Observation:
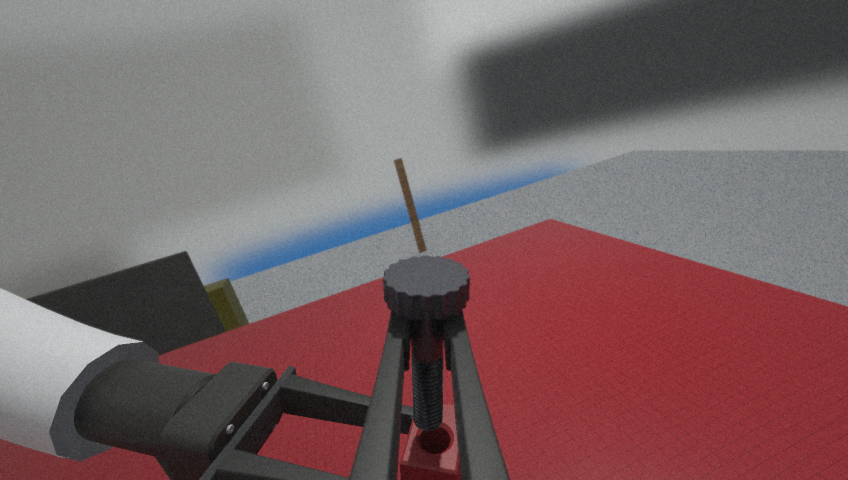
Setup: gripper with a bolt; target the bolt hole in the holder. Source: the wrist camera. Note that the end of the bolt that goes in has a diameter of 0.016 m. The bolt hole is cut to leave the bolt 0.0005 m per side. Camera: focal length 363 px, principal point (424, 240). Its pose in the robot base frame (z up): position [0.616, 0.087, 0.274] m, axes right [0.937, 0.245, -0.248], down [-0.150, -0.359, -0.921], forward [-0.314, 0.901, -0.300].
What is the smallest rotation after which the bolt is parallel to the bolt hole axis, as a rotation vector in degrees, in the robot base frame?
[0, 0, 0]
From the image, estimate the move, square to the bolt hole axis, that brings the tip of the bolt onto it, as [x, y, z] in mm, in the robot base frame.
[3.5, 0.0, -0.9]
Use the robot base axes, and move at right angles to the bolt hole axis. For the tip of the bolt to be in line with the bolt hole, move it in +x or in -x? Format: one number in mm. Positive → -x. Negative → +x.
-3.5
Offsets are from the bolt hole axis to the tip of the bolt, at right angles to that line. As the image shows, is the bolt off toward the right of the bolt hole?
No
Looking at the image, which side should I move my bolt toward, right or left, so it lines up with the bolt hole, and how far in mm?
Right, 3.5 mm
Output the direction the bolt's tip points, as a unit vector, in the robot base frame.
[-0.25, 0.02, -0.97]
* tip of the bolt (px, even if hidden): (428, 419)
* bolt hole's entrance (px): (434, 436)
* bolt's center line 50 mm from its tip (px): (427, 343)
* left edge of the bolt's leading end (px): (414, 419)
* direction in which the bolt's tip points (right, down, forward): [0.01, 0.92, 0.38]
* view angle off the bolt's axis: 41 degrees
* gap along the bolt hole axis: 11.8 mm
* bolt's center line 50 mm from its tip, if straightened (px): (427, 343)
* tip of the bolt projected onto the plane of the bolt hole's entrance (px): (428, 435)
